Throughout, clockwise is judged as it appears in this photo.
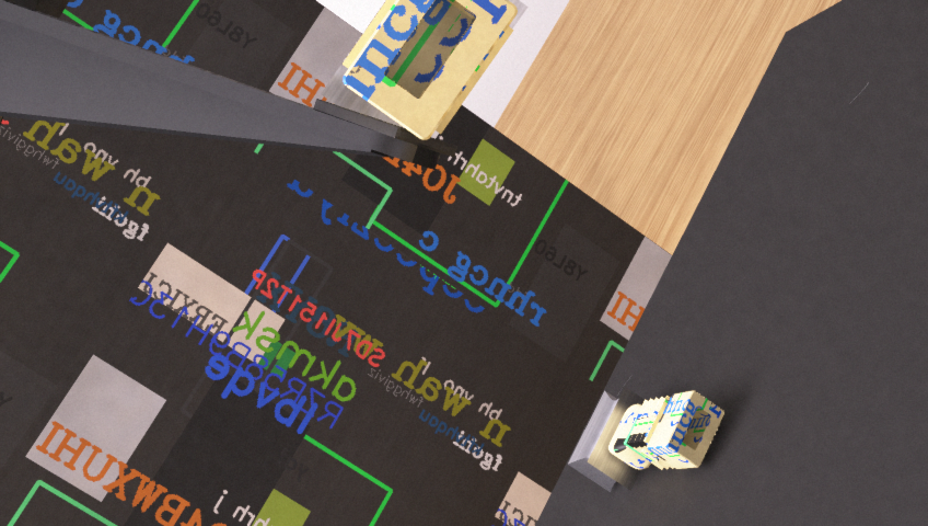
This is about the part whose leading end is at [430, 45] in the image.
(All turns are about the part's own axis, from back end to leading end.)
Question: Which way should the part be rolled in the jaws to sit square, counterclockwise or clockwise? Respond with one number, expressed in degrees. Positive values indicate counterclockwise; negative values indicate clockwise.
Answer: 16.6
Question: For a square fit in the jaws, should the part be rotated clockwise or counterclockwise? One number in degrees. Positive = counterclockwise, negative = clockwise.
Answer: 16.6
